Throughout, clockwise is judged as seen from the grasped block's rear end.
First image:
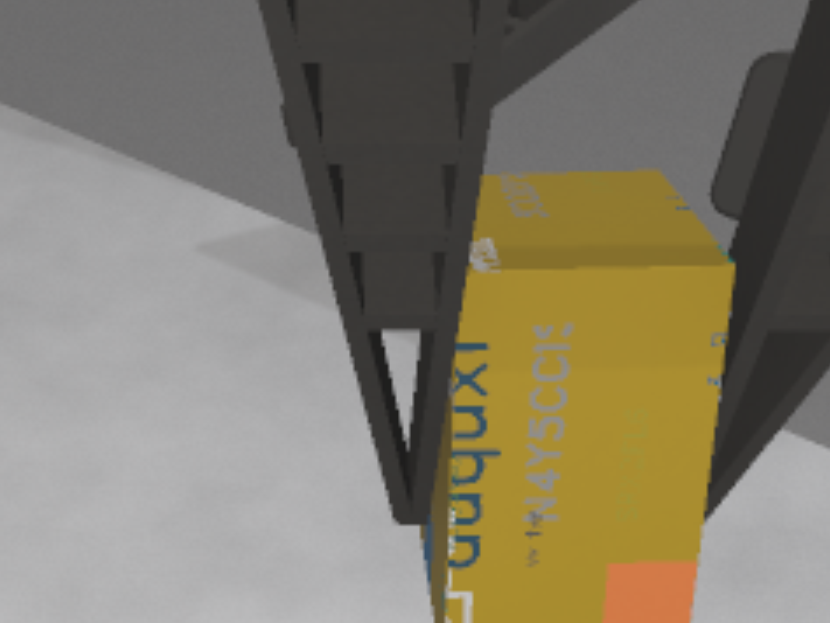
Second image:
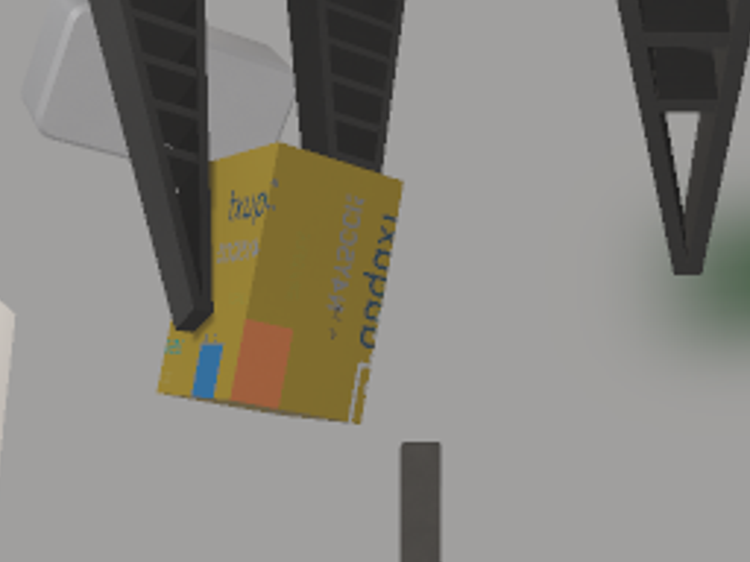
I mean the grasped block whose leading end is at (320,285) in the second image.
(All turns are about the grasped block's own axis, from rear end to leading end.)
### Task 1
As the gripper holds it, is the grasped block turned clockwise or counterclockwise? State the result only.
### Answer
Counterclockwise
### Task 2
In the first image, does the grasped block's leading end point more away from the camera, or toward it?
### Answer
Away
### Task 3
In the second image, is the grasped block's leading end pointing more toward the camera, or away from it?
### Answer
Toward
